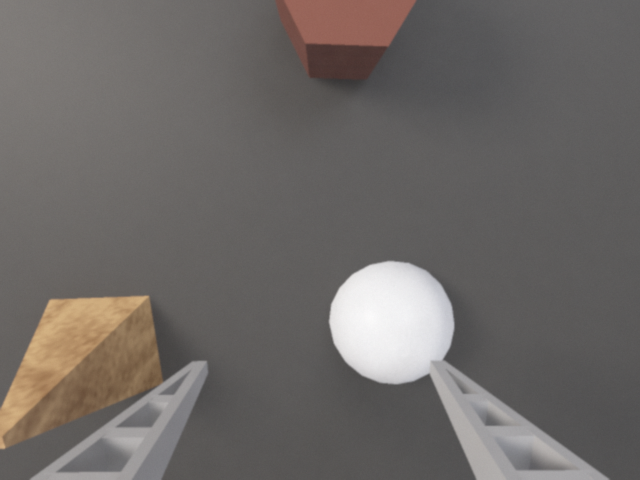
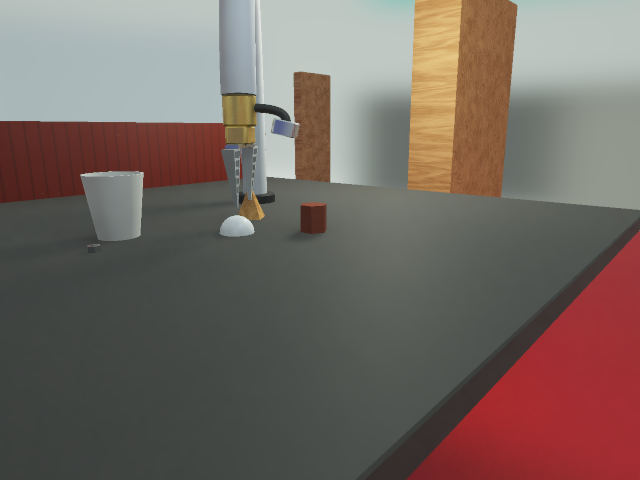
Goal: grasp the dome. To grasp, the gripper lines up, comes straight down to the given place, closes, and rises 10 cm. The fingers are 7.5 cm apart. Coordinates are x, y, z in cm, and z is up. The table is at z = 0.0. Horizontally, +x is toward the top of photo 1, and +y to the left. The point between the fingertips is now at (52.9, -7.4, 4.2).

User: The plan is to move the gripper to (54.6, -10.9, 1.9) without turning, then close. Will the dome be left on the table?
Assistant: Yes.
